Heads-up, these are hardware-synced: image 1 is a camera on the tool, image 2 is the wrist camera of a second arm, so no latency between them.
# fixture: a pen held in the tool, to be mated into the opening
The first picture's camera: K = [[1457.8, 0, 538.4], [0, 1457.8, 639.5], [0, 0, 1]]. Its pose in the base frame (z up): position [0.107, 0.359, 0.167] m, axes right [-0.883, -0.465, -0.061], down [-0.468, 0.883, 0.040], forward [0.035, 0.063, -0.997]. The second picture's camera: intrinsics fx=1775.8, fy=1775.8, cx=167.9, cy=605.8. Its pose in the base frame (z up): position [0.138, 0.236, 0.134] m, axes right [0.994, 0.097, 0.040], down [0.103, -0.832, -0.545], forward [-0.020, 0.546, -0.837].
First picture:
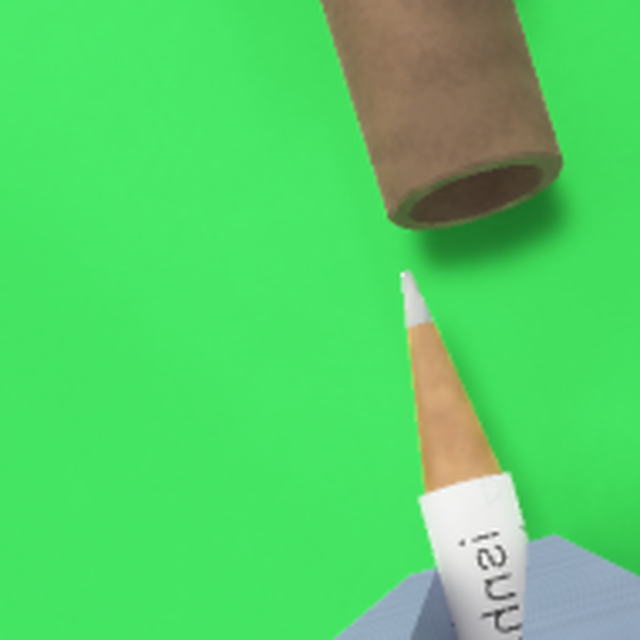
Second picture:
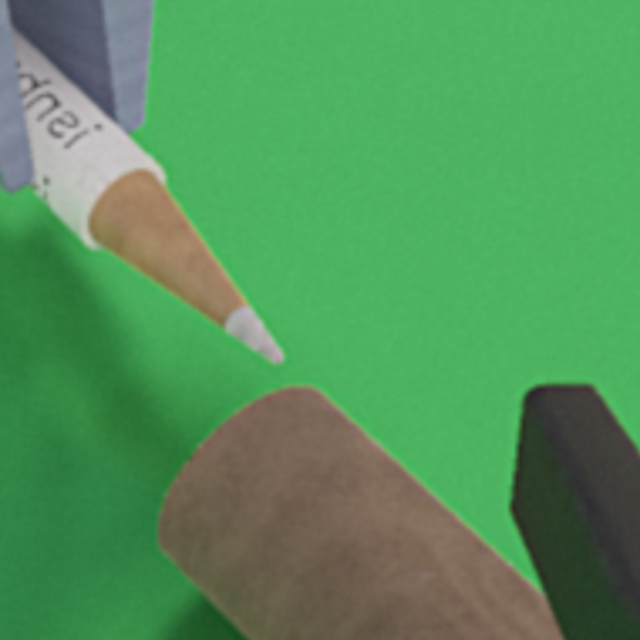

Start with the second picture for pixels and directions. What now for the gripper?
Shift the pen 9.4 mm toward the bottom of the picture and 2.6 mm toward the viewer. Then guide it straight in.
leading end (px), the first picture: (406, 272)
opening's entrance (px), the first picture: (477, 195)
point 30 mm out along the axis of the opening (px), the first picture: (562, 467)
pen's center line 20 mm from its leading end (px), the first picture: (456, 458)
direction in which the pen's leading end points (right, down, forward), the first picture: [-0.26, -0.96, -0.02]
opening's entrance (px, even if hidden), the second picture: (241, 471)
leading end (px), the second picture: (279, 359)
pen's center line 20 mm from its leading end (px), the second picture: (143, 226)
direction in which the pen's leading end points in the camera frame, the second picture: [0.61, 0.68, -0.41]
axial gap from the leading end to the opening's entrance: 6.0 mm
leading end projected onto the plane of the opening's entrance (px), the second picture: (324, 401)
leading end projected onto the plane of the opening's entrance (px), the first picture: (388, 217)

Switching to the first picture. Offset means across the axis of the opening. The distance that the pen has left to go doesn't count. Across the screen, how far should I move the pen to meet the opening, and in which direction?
9.5 mm to the right

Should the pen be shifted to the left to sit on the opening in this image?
No
